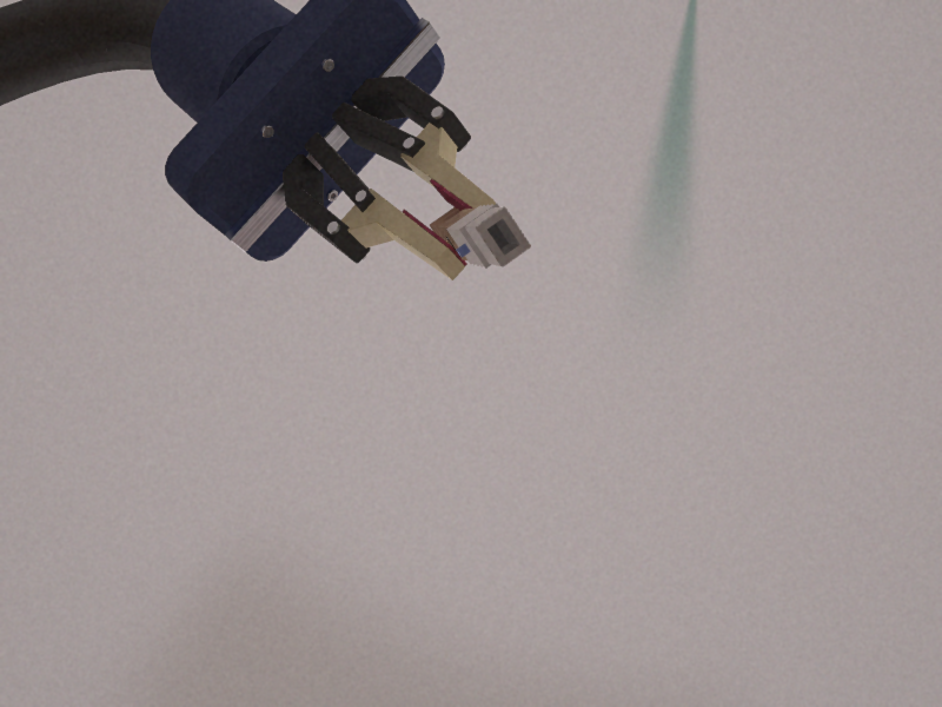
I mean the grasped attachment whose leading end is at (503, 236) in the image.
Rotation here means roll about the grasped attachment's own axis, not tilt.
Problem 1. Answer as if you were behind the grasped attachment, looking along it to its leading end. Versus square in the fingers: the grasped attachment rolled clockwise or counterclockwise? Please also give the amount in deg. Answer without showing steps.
Counterclockwise, 13°
